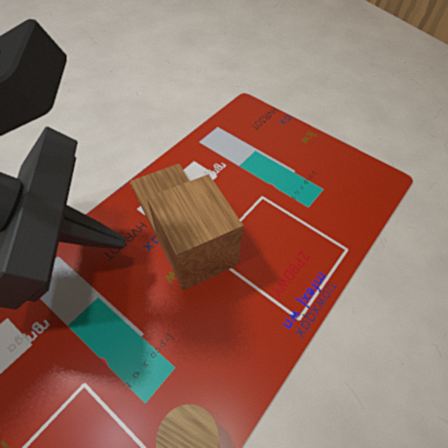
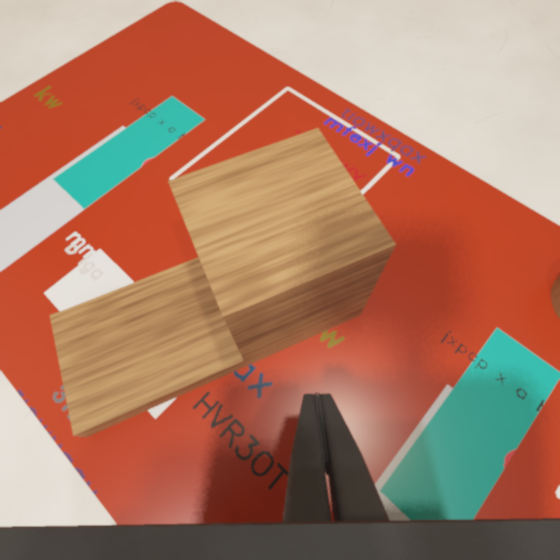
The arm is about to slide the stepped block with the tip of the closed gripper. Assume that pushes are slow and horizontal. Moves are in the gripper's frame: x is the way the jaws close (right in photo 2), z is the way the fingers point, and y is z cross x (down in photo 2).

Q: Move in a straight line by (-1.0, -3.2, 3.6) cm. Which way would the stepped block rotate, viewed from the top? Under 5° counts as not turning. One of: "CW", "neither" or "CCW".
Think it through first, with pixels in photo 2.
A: The push goes from (317, 398) to (284, 272).
In photo 2, it goes mostly up.
The center of mass is at (254, 273). Projected to the push's height, it's at (250, 256).
The push's line passes right of the center of mass.
Pushing up, right of the center of mass, turns it counterclockwise.
Answer: CCW
